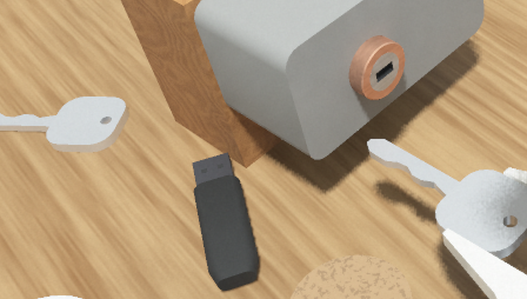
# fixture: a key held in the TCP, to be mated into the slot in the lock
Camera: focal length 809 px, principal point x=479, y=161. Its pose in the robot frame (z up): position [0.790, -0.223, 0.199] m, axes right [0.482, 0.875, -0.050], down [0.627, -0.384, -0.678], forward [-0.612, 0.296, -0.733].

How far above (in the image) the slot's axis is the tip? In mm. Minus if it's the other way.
-20.7
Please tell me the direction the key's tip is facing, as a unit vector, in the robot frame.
[-0.92, -0.39, 0.00]
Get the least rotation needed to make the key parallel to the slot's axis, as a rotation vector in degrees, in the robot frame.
[0, 0, 0]
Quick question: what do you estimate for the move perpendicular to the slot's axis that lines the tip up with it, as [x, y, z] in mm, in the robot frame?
[-6.0, 14.4, 13.8]
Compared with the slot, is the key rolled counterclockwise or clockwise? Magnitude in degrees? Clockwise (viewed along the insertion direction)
0 degrees
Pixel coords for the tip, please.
x=369, y=143
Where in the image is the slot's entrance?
x=384, y=71
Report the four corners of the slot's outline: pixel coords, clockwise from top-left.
x=375, y=73, x=391, y=60, x=393, y=69, x=377, y=82
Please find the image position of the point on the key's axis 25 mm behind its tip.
x=434, y=181
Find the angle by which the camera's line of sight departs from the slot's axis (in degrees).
54
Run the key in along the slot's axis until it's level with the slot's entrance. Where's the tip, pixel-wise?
x=355, y=135
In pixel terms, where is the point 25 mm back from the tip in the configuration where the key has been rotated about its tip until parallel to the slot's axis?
x=434, y=181
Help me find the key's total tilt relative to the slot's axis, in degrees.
0
